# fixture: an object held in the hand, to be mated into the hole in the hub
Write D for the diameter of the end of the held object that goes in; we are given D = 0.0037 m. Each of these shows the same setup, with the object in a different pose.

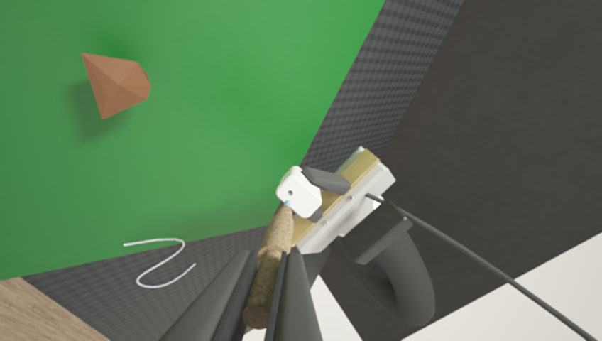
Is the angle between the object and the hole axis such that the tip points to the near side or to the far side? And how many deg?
0 degrees

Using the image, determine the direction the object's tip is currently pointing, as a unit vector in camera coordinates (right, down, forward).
[0.03, -0.21, 0.98]

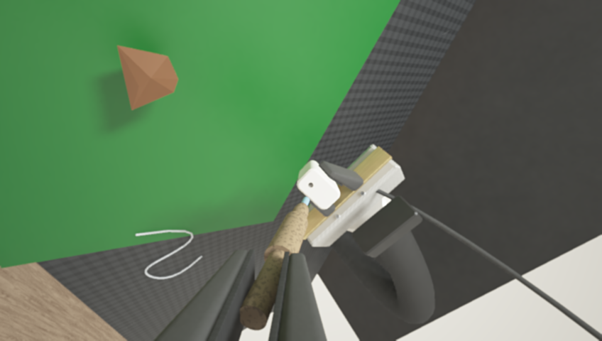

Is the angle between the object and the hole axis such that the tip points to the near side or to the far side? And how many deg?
2 degrees to the near side

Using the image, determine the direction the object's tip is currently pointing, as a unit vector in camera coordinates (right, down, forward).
[0.20, -0.25, 0.95]

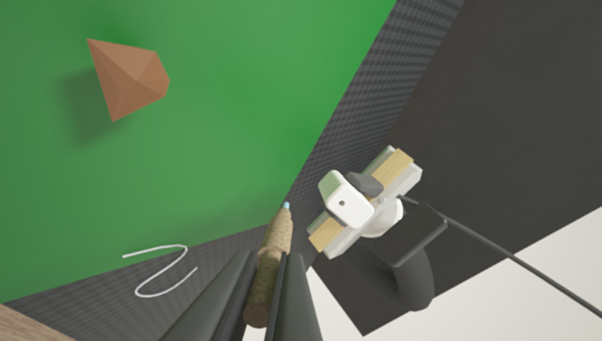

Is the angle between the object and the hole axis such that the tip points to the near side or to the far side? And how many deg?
5 degrees to the far side

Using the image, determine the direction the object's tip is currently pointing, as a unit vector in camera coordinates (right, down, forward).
[0.02, -0.19, 0.98]

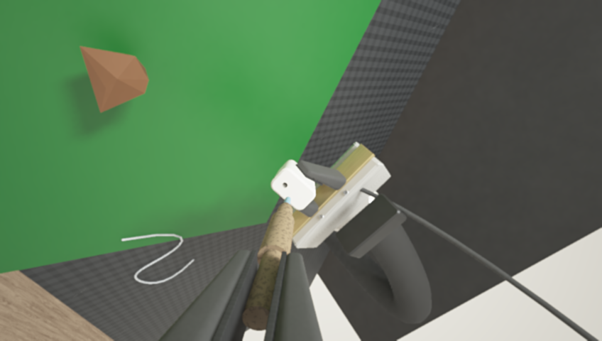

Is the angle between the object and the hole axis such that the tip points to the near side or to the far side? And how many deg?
2 degrees to the near side

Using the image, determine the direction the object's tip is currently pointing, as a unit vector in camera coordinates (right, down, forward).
[0.04, -0.25, 0.97]

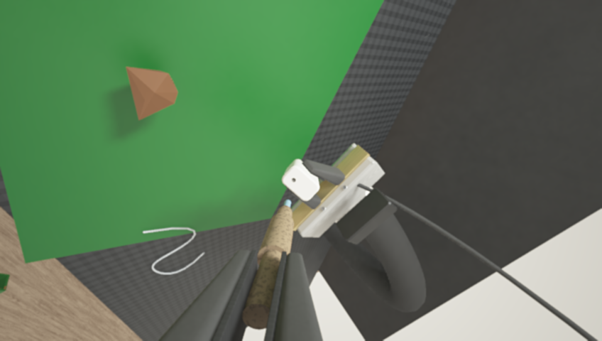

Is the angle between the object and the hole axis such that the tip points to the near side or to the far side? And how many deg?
0 degrees

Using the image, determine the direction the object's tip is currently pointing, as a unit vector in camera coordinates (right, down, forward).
[0.03, -0.21, 0.98]
